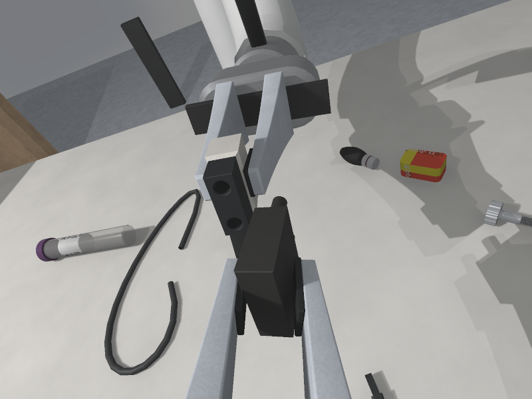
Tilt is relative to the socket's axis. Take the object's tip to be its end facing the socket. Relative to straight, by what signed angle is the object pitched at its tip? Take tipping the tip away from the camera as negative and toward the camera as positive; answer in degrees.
+2°
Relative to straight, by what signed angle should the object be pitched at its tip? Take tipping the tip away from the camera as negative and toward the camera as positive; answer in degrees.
-2°
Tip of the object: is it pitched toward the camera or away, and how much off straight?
Toward, 2°
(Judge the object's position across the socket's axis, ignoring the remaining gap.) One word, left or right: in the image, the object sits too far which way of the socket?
right
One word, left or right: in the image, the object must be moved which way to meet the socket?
left
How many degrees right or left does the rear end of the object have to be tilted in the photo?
9° right.
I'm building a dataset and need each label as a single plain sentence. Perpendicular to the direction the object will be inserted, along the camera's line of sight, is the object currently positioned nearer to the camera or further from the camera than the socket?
It is positioned further from the camera.
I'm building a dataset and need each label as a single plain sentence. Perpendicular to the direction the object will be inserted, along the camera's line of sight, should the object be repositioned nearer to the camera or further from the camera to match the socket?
It should be repositioned nearer to the camera.
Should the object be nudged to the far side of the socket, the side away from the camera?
No
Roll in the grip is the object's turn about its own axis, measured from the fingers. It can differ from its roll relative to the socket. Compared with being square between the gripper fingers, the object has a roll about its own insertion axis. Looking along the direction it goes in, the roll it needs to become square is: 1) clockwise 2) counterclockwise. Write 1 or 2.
1
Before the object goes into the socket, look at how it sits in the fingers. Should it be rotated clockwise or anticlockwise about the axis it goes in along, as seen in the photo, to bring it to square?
It should be rotated clockwise.
